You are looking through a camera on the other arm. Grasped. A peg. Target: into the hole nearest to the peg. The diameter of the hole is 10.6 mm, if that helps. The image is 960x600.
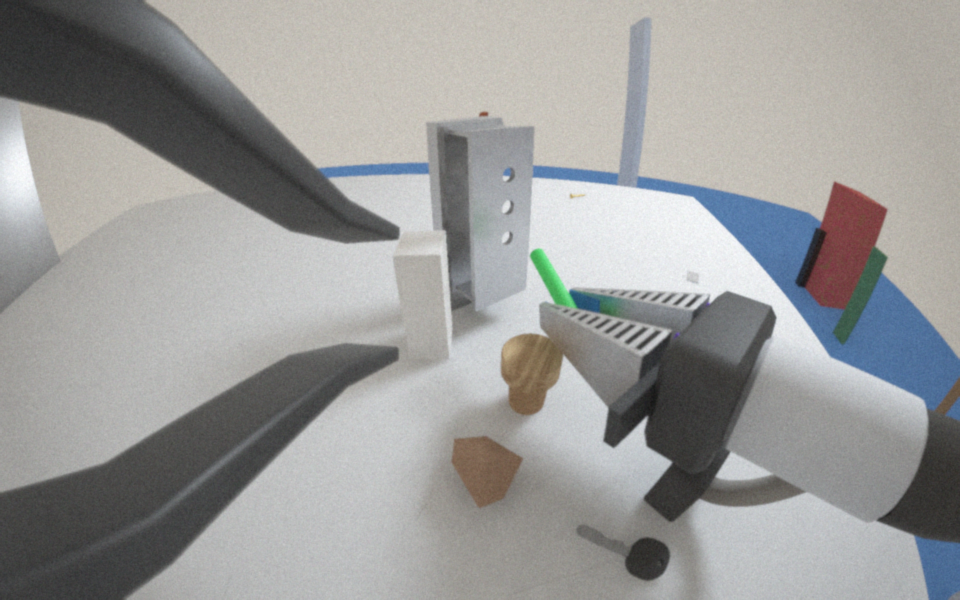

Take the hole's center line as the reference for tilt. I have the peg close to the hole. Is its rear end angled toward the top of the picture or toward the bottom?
Bottom

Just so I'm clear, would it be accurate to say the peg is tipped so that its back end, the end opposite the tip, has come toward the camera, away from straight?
Yes

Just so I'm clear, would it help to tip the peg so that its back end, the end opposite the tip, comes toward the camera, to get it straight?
No
